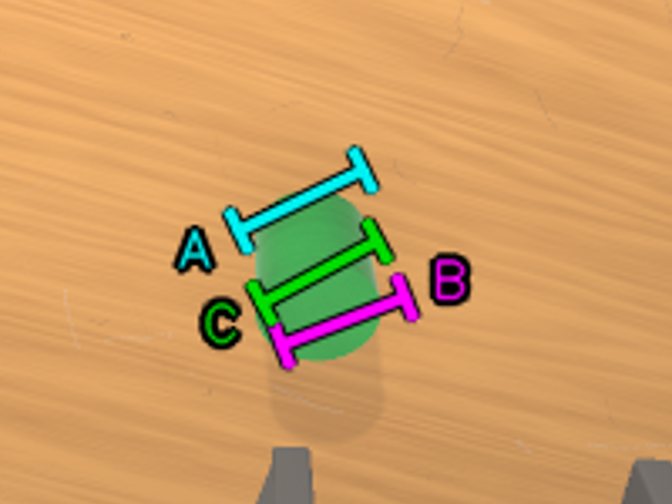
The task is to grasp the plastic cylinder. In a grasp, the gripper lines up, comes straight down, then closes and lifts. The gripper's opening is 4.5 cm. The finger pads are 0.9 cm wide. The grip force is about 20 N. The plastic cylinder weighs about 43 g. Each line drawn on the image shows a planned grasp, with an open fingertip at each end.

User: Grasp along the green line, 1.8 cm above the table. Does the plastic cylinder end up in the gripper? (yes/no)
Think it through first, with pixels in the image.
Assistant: Open fingertips: [262, 303] and [377, 241]
Way in: clear.
The fingers overlap it by 2.3 cm from their tips.
Width at the pads: 3.8 cm
Once gripped, the pads press on it head-on.
Weight: about 43 g
Center of mass: [314, 272], 0.3 cm horizontally from the middle of where it's gripped
The pads can hold that.
Answer: yes
